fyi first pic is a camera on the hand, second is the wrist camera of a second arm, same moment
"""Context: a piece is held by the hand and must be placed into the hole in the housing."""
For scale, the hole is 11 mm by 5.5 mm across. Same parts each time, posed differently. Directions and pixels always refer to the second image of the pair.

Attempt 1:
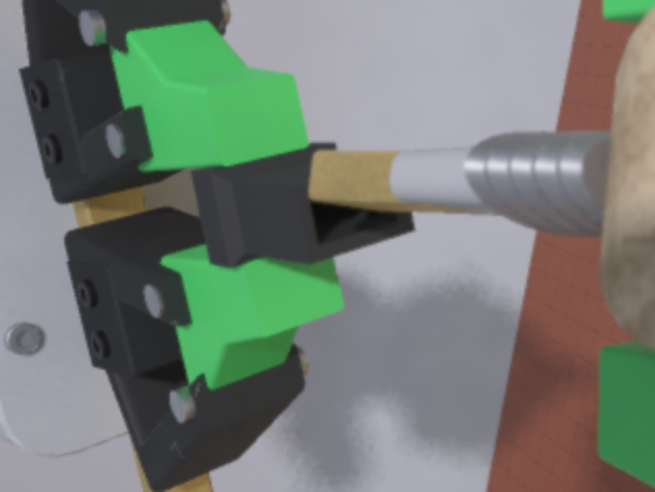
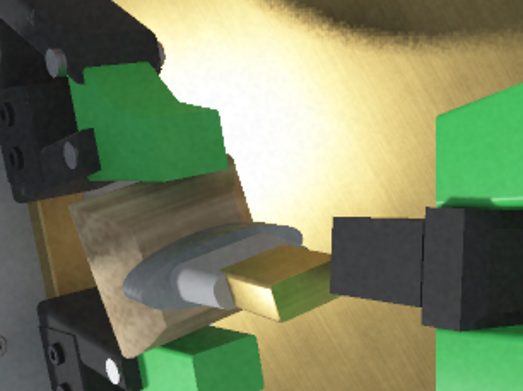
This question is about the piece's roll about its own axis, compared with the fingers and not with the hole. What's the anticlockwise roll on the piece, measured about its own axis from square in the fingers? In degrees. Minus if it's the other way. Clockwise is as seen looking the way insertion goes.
-9

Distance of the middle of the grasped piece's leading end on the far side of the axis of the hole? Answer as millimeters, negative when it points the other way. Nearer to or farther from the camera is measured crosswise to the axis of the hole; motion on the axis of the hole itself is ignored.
-4
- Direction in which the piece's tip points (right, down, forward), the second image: [0.54, 0.08, -0.84]
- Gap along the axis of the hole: 7 mm

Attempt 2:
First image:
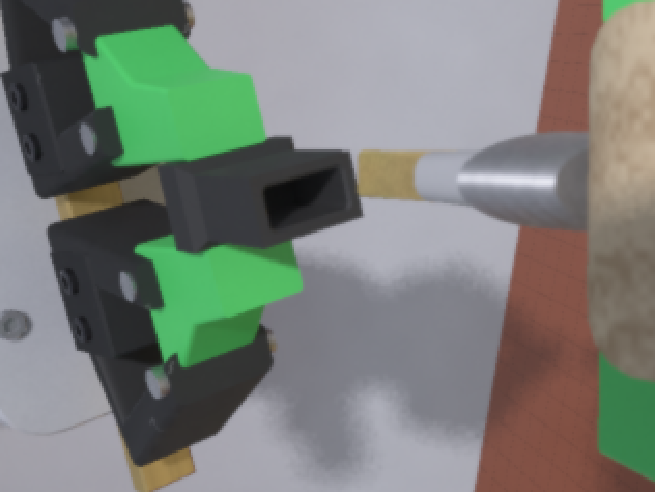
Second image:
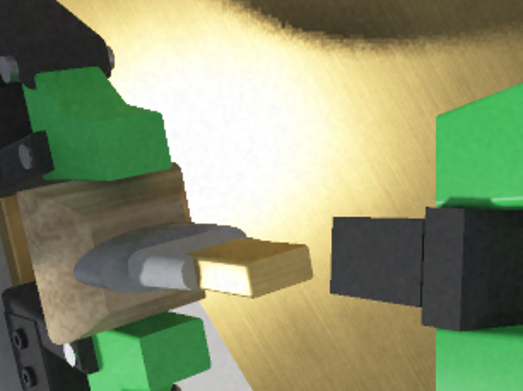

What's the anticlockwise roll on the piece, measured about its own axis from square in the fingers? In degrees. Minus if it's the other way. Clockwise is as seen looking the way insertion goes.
0

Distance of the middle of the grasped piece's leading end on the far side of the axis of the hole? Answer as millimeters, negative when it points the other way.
1
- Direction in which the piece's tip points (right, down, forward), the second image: [0.69, 0.05, -0.73]
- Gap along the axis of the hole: 20 mm

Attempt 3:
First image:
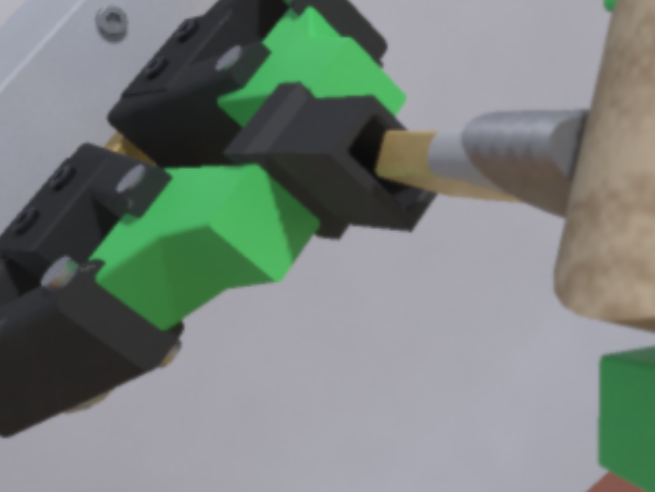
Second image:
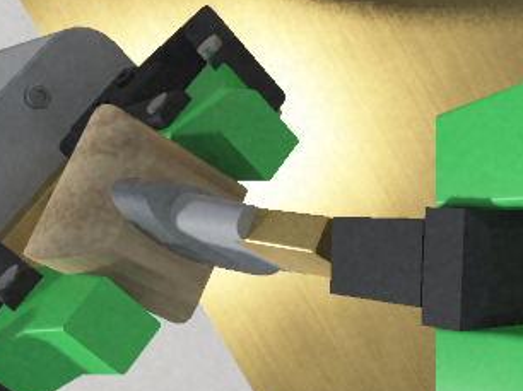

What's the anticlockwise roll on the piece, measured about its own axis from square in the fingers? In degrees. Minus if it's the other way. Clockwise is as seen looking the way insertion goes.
-15

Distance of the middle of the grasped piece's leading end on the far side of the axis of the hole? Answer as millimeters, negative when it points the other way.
0
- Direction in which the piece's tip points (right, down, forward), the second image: [0.72, 0.10, -0.69]
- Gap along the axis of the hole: 5 mm

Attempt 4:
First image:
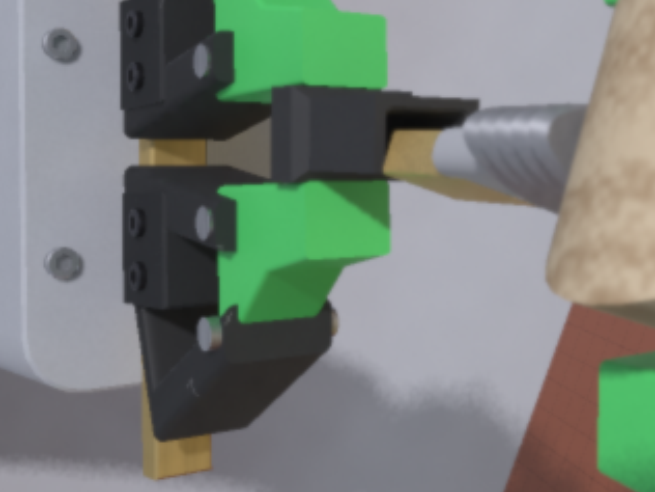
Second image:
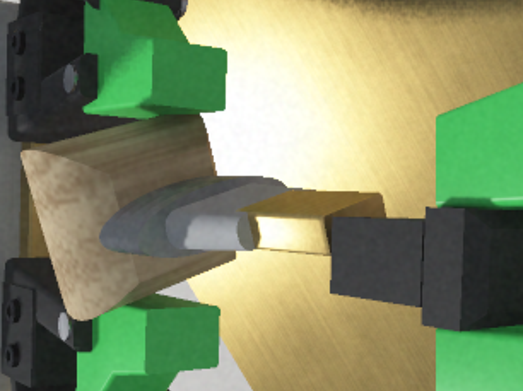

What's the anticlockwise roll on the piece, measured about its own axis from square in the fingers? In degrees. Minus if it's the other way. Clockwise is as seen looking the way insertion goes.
-18

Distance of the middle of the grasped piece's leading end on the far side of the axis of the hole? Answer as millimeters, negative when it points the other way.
-2
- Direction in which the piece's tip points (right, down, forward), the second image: [0.74, 0.05, -0.67]
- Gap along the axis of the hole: 2 mm
